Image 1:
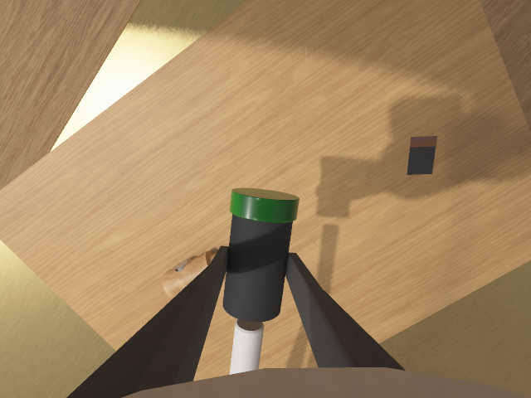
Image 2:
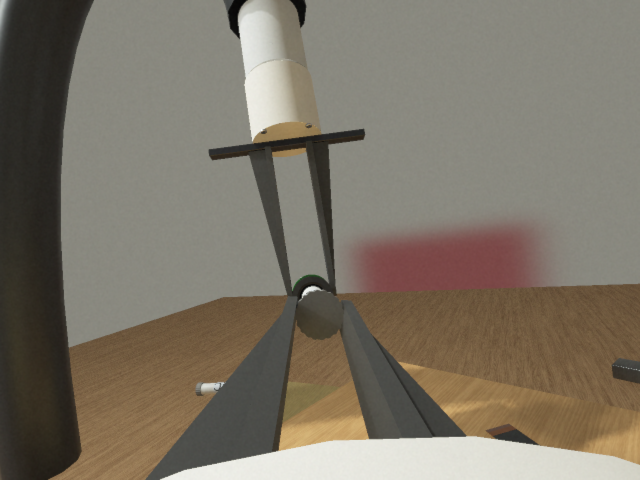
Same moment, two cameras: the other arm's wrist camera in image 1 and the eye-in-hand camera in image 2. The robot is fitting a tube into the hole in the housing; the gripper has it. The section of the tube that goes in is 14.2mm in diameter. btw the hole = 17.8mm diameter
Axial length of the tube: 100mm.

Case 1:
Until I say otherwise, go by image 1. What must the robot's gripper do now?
It's lined up and straight, so push it straight in.
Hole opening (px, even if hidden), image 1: (251, 305)
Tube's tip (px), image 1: (249, 322)
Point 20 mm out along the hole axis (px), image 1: (247, 342)
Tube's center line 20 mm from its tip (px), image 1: (245, 359)
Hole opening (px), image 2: (312, 297)
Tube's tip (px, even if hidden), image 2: (313, 297)
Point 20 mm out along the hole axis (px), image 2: (313, 299)
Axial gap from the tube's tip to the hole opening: 8.9 mm
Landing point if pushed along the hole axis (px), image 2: (312, 296)
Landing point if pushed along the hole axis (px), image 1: (252, 306)
